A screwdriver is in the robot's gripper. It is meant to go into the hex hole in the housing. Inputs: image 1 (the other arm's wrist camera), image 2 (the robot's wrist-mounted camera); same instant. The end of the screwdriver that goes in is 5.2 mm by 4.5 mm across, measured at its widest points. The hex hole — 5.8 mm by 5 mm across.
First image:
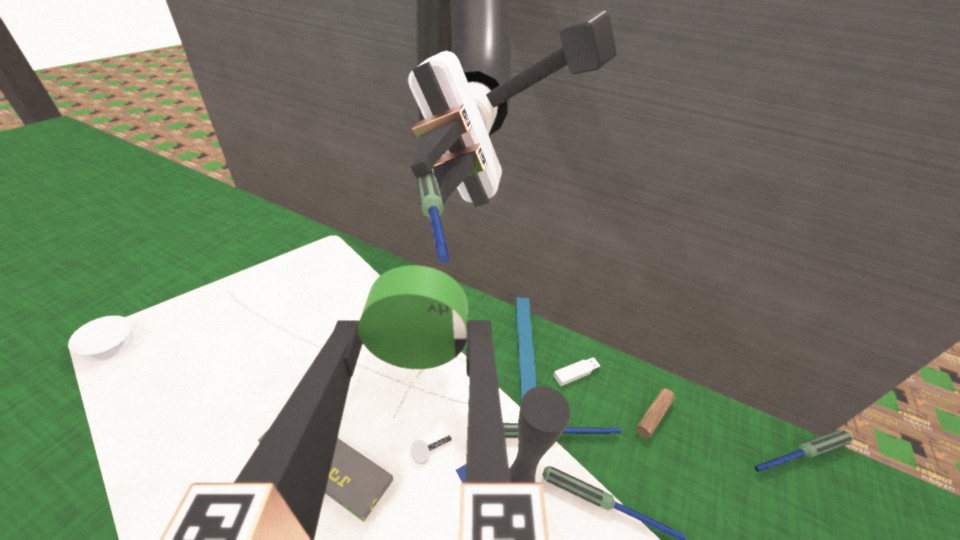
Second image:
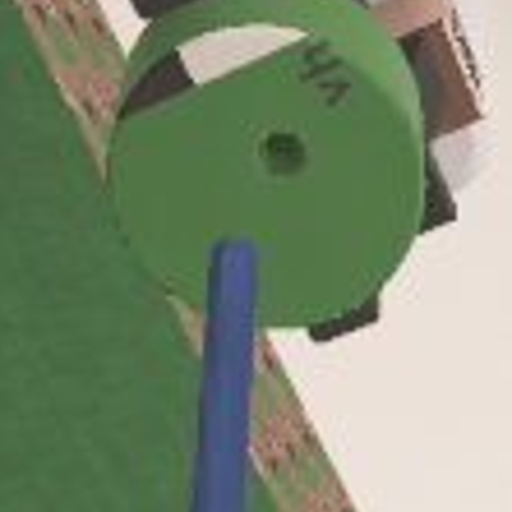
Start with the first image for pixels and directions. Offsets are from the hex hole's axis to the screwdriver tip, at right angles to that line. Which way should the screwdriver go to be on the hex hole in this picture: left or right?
left
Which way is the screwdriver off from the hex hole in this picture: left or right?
right
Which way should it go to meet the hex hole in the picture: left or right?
Left
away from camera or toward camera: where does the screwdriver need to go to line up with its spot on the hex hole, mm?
toward camera, 1.4 mm
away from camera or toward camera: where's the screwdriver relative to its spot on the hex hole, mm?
away from camera, 1.4 mm
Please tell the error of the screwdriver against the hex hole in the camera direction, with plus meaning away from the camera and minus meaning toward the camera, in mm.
+1.4 mm
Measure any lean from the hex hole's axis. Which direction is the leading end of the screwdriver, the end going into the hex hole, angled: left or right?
right
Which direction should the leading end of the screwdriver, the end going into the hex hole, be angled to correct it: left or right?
left
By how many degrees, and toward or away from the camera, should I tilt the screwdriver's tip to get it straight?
7.9 degrees, away from the camera.
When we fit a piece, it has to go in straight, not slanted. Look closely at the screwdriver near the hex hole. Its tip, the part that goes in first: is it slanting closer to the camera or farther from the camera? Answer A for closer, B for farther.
A
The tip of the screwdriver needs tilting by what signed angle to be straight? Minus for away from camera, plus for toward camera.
-7.9°
